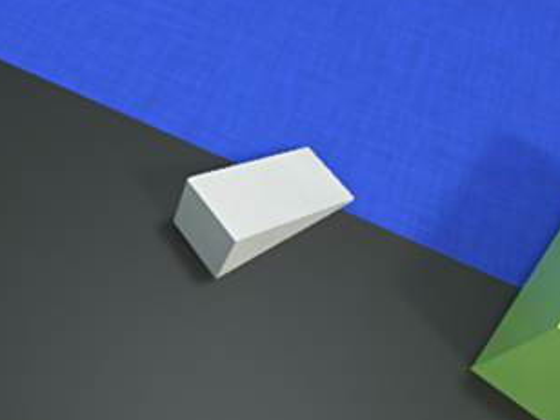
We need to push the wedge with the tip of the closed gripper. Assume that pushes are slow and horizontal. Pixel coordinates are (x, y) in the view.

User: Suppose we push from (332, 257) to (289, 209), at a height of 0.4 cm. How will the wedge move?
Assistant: It slides, and turns counterclockwise by about 20° (seen from above).
